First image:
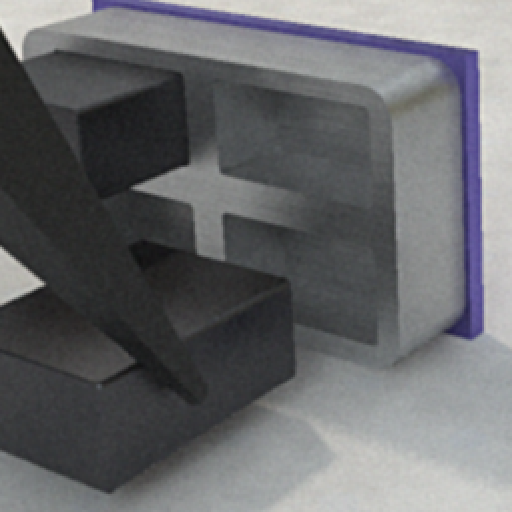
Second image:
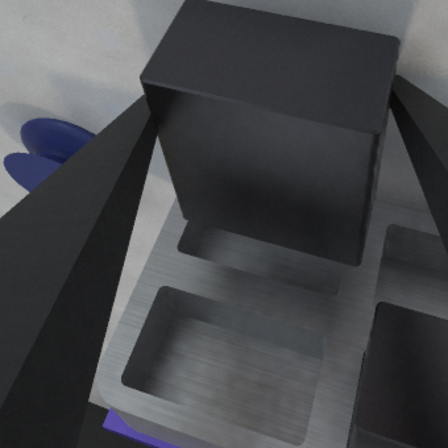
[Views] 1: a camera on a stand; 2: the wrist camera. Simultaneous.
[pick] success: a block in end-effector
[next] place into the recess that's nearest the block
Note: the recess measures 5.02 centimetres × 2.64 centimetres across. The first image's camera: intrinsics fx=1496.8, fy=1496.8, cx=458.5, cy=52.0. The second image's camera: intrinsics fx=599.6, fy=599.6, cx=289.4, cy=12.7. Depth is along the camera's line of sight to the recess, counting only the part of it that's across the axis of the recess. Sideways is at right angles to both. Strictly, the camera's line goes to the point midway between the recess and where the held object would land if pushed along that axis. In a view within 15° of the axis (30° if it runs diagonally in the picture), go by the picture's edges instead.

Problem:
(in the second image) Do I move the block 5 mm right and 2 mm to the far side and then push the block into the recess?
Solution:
Not yet. That move goes the wrong way. Move the block 5 mm left and 2 mm to the far side. Then guide it straight in.
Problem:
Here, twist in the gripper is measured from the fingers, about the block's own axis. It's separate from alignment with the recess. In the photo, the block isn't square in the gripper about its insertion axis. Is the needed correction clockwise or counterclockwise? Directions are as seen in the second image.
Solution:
Counterclockwise
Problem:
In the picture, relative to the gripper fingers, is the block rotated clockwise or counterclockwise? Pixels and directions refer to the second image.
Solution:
It's rotated clockwise.
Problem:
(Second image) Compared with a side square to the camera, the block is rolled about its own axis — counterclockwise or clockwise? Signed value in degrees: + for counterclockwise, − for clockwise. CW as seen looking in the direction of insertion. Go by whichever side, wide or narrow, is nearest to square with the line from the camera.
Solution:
-20
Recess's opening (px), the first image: [297, 277]
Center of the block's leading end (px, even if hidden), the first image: [216, 305]
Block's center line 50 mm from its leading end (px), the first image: [60, 390]
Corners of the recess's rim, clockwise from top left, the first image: [221, 211], [374, 249], [378, 347], [227, 303]
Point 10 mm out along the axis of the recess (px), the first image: [272, 291]
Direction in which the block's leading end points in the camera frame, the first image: [0.55, -0.23, 0.80]
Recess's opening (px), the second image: [267, 232]
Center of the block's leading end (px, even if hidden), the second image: [281, 199]
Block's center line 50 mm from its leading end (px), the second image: [274, 88]
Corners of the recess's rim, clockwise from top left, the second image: [207, 175], [355, 214], [336, 298], [175, 250]
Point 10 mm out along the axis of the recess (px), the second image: [265, 217]
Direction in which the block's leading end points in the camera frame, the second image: [0.02, 0.71, 0.71]
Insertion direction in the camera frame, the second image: [0.02, 0.70, 0.71]
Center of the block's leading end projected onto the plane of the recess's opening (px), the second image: [283, 238]
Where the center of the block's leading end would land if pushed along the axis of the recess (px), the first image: [281, 271]
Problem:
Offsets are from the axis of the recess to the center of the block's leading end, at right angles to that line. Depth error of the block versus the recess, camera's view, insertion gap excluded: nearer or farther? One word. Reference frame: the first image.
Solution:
farther
